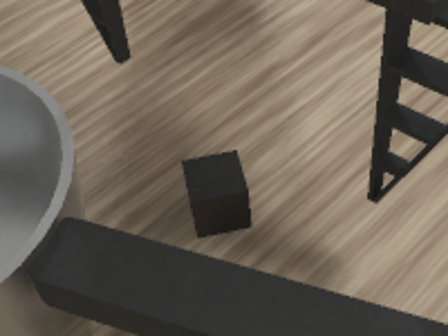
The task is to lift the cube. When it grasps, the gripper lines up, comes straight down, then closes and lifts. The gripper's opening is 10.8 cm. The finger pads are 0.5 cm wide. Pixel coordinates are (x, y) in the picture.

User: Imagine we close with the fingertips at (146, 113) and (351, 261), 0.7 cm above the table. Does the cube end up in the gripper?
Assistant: No.
